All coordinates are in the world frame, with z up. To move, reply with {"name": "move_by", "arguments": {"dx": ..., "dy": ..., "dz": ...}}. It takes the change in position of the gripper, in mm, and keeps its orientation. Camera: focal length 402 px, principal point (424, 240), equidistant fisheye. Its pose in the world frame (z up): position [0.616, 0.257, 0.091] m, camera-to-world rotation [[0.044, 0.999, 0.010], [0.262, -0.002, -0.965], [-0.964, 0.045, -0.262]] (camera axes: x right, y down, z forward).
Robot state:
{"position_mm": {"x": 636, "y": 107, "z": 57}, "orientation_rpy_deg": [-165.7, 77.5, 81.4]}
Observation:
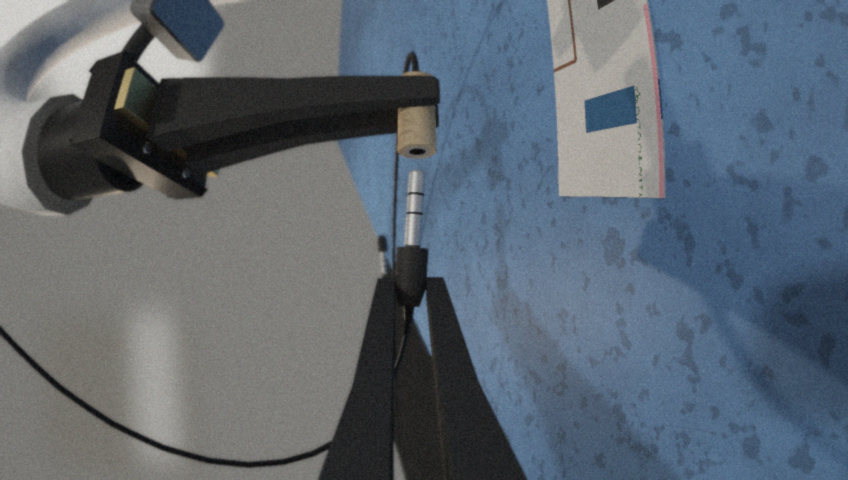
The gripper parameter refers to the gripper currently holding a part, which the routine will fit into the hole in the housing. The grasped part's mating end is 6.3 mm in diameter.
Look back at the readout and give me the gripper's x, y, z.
{"x": 636, "y": 107, "z": 57}
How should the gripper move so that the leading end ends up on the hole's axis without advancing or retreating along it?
{"name": "move_by", "arguments": {"dx": 0, "dy": -2, "dz": 0}}
